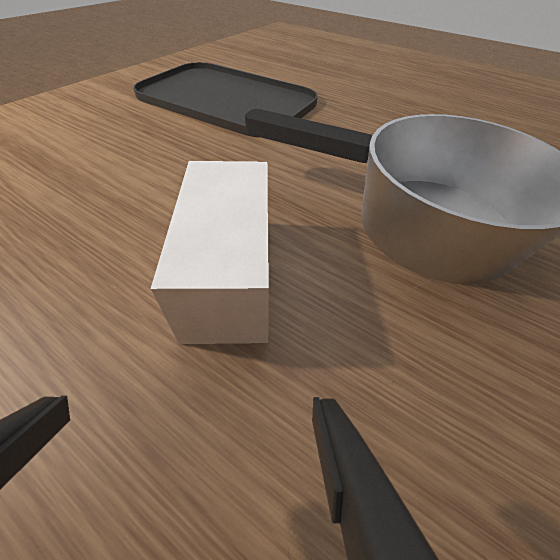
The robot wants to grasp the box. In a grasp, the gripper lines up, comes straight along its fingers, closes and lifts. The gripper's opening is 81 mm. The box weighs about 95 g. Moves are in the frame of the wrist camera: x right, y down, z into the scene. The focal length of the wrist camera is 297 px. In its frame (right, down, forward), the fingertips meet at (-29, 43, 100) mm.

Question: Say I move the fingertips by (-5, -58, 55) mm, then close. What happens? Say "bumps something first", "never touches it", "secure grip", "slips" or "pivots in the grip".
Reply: slips

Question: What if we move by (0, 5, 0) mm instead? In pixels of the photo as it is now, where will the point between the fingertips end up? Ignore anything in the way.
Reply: (192, 423)

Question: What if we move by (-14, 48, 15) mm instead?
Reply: (166, 515)

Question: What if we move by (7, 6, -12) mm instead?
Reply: (203, 445)

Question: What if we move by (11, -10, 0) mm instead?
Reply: (225, 377)
